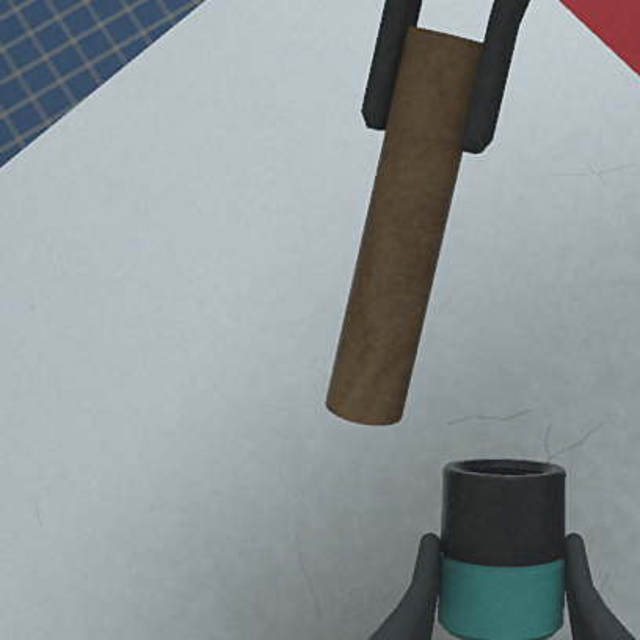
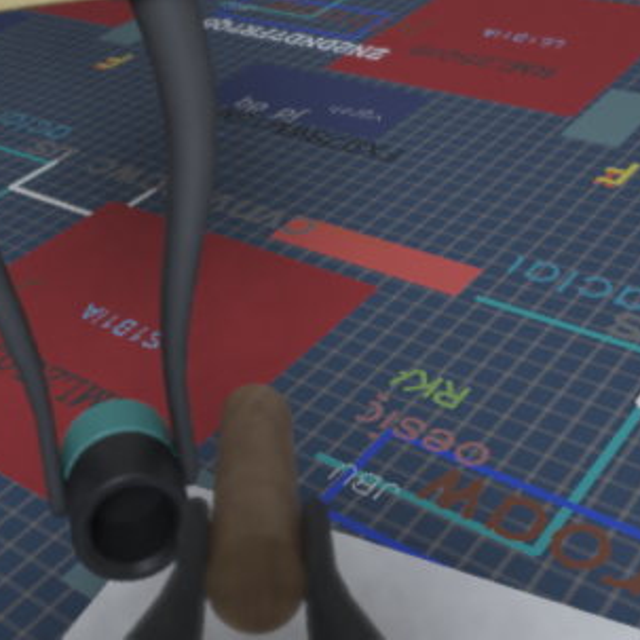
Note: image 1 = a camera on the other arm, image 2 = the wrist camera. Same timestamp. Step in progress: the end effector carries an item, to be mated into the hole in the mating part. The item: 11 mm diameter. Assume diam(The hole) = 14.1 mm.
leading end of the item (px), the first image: x=363, y=409
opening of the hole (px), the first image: x=504, y=466
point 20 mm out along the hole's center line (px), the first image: x=507, y=340
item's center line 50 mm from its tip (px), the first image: x=443, y=57
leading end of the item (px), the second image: x=256, y=419
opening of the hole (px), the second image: x=133, y=529
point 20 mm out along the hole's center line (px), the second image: x=153, y=616
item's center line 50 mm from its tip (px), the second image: x=255, y=571
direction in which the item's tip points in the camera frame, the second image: [0.01, 0.00, 1.00]
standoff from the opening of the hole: 10 mm
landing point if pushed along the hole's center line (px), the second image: x=240, y=384
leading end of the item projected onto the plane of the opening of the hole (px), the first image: x=360, y=487

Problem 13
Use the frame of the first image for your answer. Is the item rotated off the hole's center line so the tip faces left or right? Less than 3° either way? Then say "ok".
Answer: left

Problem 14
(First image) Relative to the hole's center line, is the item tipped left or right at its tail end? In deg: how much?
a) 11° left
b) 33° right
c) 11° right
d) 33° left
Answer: c

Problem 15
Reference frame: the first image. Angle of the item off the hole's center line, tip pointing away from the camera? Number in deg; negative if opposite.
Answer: 16

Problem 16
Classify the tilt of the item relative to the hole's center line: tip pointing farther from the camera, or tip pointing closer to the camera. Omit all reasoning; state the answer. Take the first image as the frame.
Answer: farther

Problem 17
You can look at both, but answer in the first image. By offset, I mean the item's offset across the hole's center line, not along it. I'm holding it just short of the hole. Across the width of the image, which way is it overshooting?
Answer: To the left.

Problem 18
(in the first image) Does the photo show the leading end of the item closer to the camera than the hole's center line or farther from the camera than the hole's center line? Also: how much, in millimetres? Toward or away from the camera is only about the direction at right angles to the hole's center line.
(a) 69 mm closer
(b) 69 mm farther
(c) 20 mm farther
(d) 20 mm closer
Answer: d

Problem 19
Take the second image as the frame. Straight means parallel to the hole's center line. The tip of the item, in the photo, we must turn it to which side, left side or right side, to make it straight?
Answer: left

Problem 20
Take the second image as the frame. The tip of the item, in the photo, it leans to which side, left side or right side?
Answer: right
